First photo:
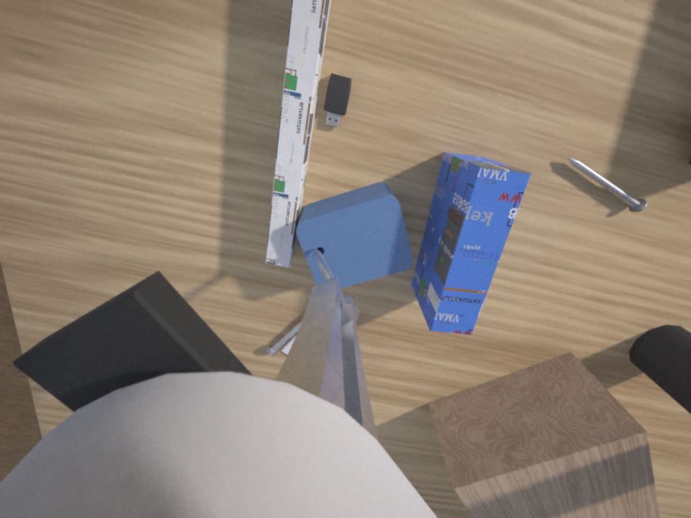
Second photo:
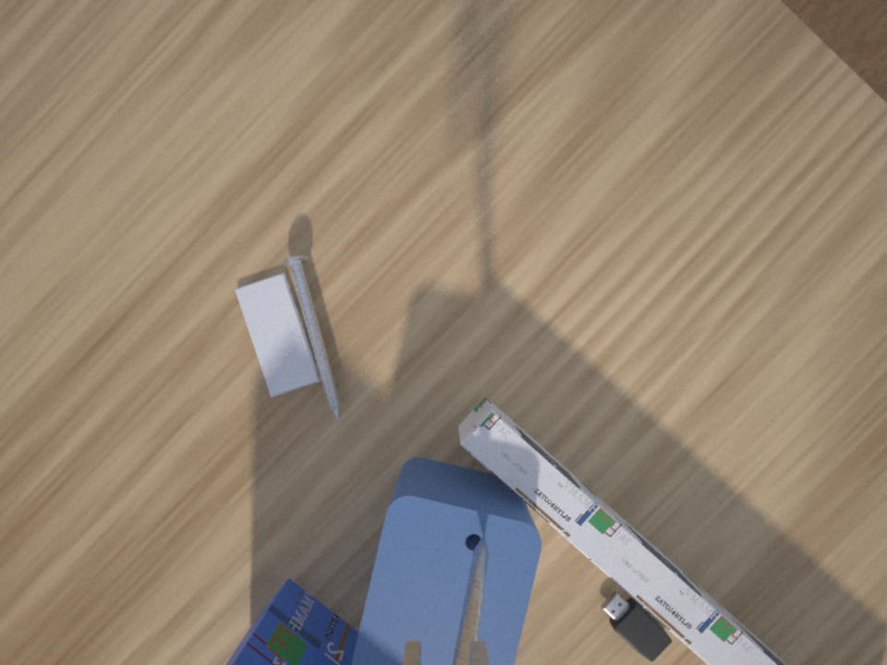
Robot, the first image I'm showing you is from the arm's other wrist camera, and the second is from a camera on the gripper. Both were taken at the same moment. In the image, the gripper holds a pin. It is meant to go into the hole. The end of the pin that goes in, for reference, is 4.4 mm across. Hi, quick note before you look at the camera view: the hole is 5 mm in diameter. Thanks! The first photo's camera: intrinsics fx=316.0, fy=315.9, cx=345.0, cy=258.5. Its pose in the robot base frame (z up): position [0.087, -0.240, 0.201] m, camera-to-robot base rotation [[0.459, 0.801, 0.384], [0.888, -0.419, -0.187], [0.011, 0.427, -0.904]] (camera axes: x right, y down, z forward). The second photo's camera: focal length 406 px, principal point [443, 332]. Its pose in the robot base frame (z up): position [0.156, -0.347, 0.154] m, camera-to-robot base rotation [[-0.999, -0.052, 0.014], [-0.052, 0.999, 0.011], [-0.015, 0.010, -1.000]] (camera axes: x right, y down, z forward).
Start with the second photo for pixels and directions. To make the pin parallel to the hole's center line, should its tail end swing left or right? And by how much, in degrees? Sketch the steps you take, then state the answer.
Tip at [484, 536]
30 mm back along its center line: [468, 632]
If it were straight, that would be at [495, 607]
The difference has a component of 30.7 px left
At about 4.56 px/mm, that's 30.7 / 4.56 = 6.7 mm
Its tail end leans asin(6.7 / 30) = 13° that way, so its tip points right
Final answer: Right, 13 degrees
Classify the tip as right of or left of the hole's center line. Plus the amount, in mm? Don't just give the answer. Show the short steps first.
Tip at [484, 536], hole at [473, 542]
Gap along the axis ≈ 0.2 mm
Pushed straight in, it lands at [483, 535]
Its miss has a component of 11.0 px right
Scale that way ≈ 3.42 px/mm
Offset = 11.0 / 3.42 = 3.2 mm
Final answer: Right, 3.2 mm
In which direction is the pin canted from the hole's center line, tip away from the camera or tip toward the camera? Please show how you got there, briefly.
If it were straight, the pin would be seen about 28° from end-on
It's seen about 40° from end-on
Its tail end leans 40 - 28 = 12° away from the camera, so its tip points toward the camera
Final answer: Toward
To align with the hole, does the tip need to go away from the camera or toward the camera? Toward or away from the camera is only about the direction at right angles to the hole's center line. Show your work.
The second photo: tip at [484, 536], hole at [473, 542]
The first photo: tip at [314, 248], hole at [320, 251]
Let g be the gap along the axis, d the offset away from the second photo's camera, and s the offset to the right in the second photo
s ≈ 3.2 mm
In the second photo it looks -1.3 mm out along the axis: 0.47 g + 0.88 d - 0.02 s = -1.3
In the first photo it looks -0.8 mm out along the axis: 0.41 g - 0.68 d - 0.61 s = -0.8
Solving: g = 0.3 mm, d = -1.5 mm
Final answer: Away
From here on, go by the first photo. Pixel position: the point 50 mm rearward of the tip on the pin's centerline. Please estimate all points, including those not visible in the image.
[339, 298]
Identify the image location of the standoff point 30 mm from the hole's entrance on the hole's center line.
[316, 276]
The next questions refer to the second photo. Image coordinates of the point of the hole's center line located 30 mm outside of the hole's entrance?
[482, 614]
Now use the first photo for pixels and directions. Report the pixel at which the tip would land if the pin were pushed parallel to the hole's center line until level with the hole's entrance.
[314, 248]
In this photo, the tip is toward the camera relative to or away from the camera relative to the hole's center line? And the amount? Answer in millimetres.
Toward, 1.0 mm
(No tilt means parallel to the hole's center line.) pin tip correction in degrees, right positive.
17
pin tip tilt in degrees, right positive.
-17
